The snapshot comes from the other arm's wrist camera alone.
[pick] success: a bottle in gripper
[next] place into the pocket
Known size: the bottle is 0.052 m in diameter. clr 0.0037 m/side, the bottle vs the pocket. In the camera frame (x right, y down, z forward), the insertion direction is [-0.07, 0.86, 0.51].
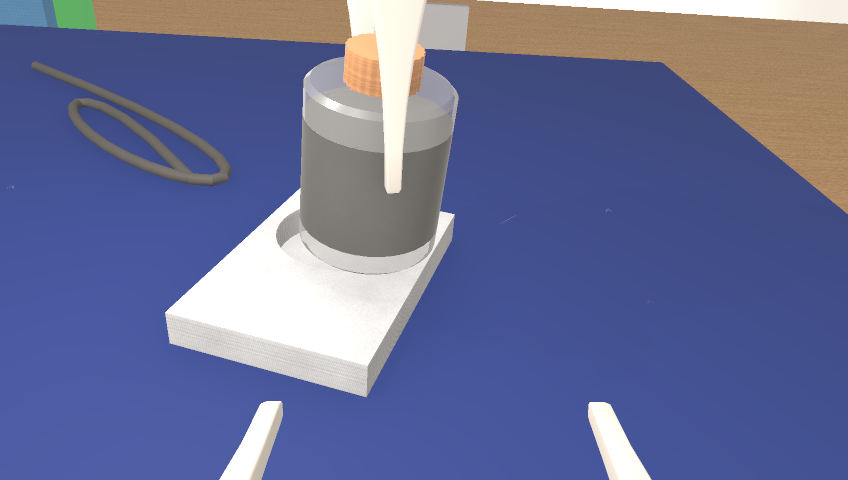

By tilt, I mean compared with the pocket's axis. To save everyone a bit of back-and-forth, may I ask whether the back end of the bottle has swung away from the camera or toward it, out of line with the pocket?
Toward

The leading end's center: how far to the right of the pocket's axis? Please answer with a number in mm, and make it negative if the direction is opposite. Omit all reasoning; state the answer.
8

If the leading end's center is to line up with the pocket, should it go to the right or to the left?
Left

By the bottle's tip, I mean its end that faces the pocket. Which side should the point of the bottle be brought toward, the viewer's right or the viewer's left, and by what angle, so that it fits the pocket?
The viewer's right, 2.9°

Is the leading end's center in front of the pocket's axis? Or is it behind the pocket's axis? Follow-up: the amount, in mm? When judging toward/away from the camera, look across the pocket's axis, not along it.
In front, 25 mm

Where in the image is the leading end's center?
[367, 235]

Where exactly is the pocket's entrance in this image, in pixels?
[347, 232]

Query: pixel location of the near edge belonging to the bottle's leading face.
[367, 274]

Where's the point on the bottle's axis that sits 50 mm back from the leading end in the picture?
[378, 117]

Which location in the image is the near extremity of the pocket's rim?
[345, 271]

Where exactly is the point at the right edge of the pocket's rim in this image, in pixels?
[416, 234]

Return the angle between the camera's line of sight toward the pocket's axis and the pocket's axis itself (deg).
59.7 degrees

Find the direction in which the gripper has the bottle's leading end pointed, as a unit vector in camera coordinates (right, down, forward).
[-0.13, 0.81, 0.57]

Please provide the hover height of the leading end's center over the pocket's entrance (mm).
13 mm

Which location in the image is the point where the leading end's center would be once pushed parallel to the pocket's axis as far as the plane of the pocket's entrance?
[366, 264]

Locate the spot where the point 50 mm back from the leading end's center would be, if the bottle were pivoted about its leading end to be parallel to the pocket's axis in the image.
[371, 112]

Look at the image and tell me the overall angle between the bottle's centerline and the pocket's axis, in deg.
5.5 degrees
